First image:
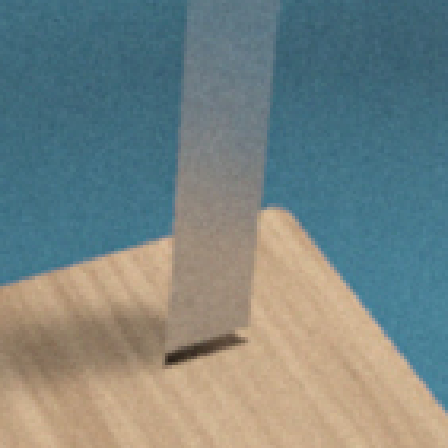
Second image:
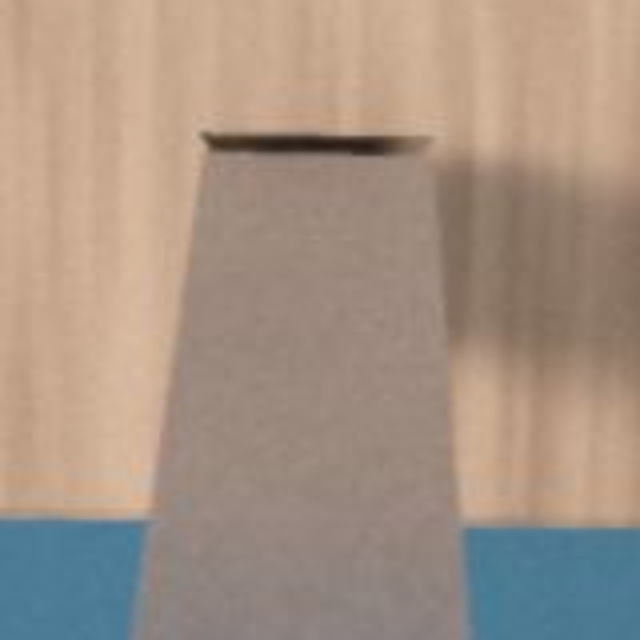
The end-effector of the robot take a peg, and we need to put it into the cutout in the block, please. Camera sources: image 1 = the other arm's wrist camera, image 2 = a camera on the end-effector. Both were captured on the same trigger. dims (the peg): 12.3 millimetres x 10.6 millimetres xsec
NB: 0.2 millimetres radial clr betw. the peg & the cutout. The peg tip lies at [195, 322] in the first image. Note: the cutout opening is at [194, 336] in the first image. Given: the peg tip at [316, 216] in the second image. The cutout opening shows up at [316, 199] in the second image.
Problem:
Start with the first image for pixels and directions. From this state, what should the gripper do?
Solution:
It's lined up and straight, so slide it straight in.
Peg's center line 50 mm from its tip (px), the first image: [218, 15]
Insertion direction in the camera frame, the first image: [-0.02, 0.82, 0.57]
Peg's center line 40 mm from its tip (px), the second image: [305, 534]
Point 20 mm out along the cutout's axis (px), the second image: [315, 331]
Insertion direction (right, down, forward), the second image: [0.00, -0.28, 0.96]
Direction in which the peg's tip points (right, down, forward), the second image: [0.01, -0.29, 0.96]
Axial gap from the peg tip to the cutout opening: 2.5 mm
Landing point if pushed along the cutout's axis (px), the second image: [316, 201]
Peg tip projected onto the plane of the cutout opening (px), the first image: [194, 335]
